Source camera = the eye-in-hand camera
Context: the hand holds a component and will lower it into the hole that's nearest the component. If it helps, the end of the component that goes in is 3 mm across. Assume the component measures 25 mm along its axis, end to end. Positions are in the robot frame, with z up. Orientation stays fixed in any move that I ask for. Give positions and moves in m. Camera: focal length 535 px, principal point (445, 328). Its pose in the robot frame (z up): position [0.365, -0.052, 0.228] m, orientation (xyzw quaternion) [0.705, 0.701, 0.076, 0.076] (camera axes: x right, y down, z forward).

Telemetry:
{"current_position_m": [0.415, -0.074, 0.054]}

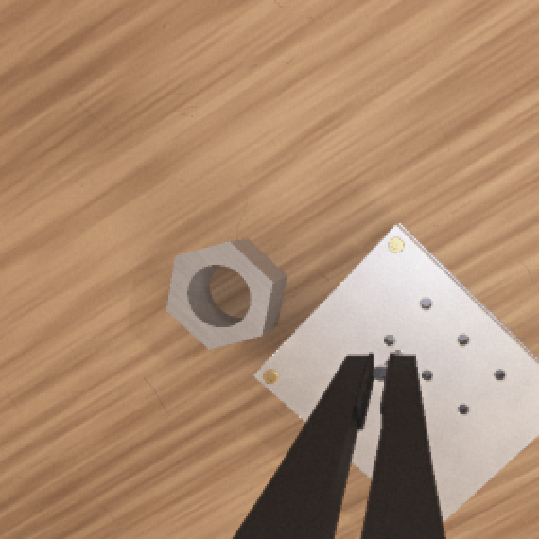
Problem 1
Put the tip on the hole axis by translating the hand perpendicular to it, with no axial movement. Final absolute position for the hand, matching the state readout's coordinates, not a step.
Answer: [0.413, -0.079, 0.054]
